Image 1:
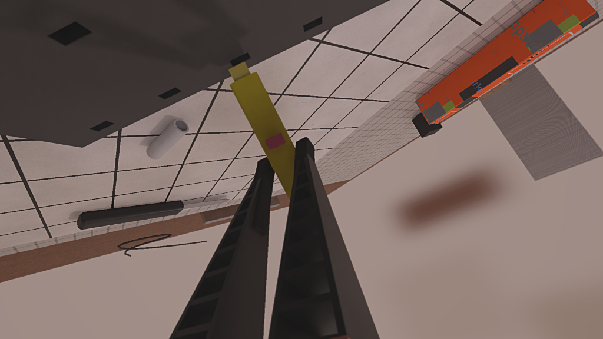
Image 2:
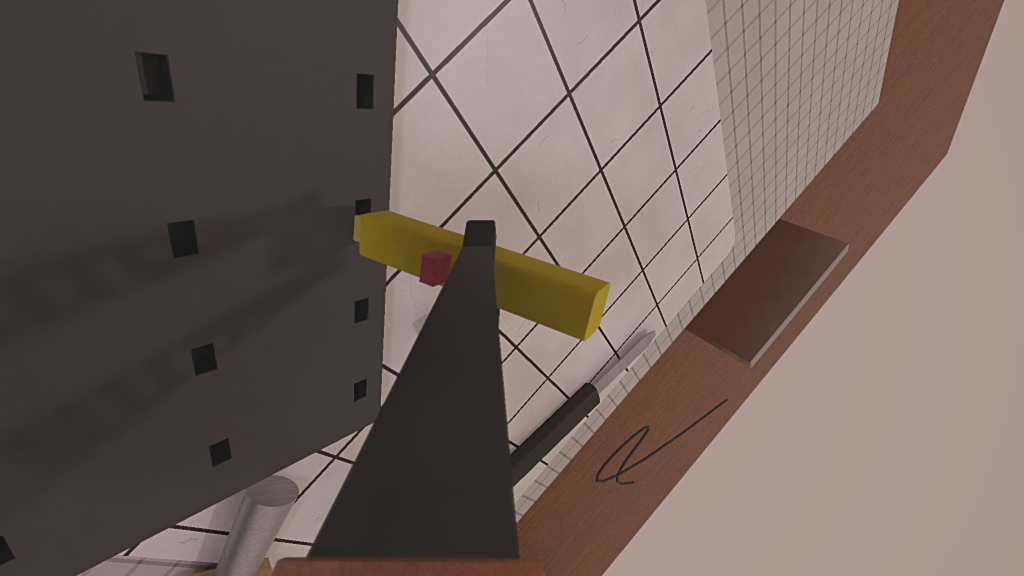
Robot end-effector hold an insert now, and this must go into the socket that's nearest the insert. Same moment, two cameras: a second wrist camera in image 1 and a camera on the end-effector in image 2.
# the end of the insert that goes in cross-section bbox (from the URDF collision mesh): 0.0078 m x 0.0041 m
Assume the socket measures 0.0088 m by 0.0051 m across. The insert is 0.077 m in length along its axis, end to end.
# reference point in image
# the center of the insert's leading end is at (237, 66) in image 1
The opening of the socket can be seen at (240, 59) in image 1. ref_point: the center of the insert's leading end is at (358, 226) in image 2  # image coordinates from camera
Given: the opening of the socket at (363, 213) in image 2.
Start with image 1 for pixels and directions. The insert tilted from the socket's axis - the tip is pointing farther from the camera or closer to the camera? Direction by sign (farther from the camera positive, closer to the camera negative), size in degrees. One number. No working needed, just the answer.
-12
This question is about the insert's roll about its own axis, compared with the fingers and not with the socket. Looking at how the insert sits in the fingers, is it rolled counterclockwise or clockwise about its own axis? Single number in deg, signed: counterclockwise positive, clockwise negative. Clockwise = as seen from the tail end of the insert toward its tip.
-23
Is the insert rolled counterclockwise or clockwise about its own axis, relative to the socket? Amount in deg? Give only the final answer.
clockwise, 5 degrees
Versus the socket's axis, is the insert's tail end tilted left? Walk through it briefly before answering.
Tip at (237, 66)
50 mm back along its center line: (289, 169)
If it were straight, that would be at (282, 172)
The difference has a component of 7.6 px right
At about 2.31 px/mm, that's 7.6 / 2.31 = 3.3 mm
Its tail end leans asin(3.3 / 50) = 4° that way, so its tip points left
Final answer: no
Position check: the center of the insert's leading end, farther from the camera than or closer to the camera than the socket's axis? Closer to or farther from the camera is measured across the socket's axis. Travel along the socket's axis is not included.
closer
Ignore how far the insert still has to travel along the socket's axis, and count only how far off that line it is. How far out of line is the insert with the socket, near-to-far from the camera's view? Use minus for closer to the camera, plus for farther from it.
-4.2 mm
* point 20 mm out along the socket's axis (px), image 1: (257, 99)
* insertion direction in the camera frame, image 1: [-0.40, -0.91, 0.10]
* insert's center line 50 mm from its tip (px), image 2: (499, 276)
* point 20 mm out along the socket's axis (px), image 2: (401, 235)
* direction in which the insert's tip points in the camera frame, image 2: [-0.87, -0.31, 0.39]
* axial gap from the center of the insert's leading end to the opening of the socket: 4.8 mm
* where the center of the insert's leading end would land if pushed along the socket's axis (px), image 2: (350, 221)
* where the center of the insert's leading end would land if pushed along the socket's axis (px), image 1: (232, 57)
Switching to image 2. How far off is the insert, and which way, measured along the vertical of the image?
4.2 mm toward the bottom
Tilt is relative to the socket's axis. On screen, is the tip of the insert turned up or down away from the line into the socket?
down
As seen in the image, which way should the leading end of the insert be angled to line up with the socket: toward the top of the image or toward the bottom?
top
